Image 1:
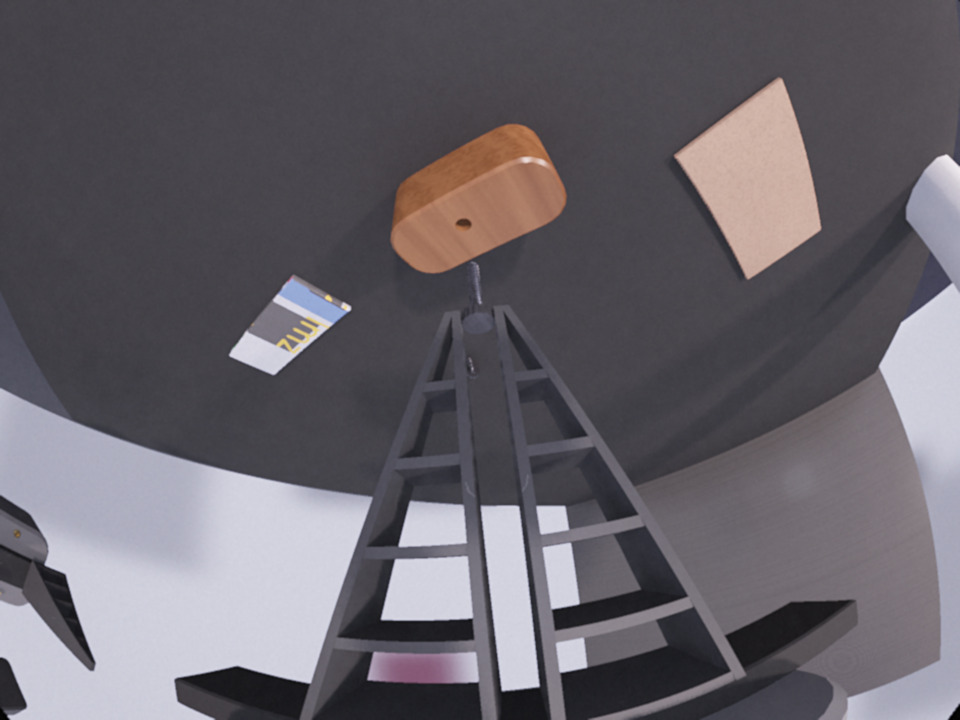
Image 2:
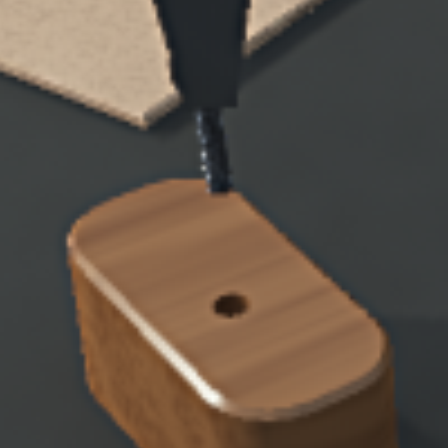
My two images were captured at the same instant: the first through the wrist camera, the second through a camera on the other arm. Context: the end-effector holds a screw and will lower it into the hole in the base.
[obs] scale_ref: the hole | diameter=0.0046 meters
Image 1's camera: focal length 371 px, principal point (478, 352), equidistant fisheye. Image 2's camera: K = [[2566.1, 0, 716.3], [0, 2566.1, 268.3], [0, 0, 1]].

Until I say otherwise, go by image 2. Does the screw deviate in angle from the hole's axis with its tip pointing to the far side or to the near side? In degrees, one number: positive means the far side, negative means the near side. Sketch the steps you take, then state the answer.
If it were straight, the screw would be seen about 55° from end-on
It's seen about 54° from end-on
Its rear end leans 55 - 54 = 1° to the near side, so its tip points to the far side
Answer: 1
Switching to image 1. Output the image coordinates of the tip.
(472, 266)
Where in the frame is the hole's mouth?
(463, 224)
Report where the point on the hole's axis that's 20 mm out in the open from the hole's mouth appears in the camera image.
(469, 275)
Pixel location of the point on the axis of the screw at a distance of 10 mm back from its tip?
(475, 295)
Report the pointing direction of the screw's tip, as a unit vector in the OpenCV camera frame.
[-0.09, -0.81, 0.57]
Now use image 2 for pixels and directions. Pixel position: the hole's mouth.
(231, 305)
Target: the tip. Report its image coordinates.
(220, 189)
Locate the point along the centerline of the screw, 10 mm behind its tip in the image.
(209, 119)
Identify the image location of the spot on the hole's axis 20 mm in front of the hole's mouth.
(217, 171)
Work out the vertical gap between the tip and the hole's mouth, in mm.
16.7
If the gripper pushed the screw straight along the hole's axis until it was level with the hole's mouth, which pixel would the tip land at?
(232, 300)
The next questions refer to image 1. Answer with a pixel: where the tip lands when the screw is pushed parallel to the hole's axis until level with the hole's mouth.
(467, 225)
